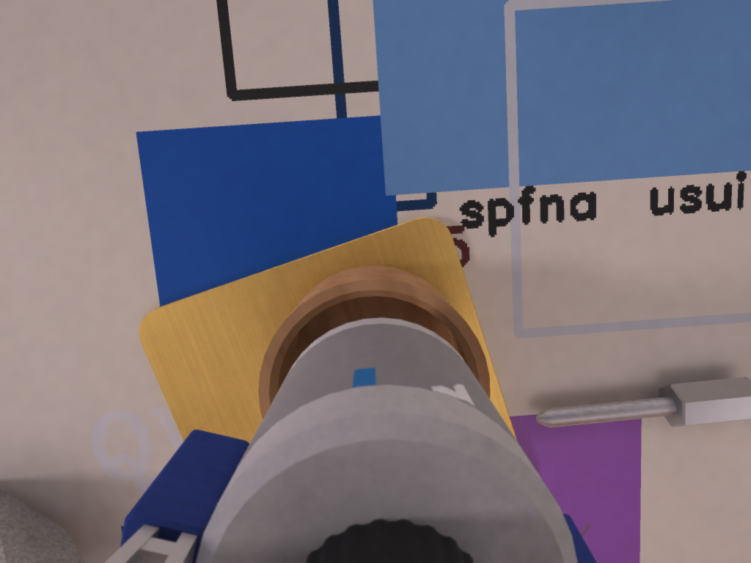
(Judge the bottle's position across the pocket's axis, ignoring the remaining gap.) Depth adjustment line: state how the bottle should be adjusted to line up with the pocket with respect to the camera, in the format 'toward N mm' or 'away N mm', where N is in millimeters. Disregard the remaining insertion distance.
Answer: toward 0.8 mm

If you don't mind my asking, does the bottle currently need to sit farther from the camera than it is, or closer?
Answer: closer

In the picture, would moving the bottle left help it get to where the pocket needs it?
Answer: Yes

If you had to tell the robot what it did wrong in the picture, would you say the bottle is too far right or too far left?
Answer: I'd say it's too far right.

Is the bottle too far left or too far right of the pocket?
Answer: right
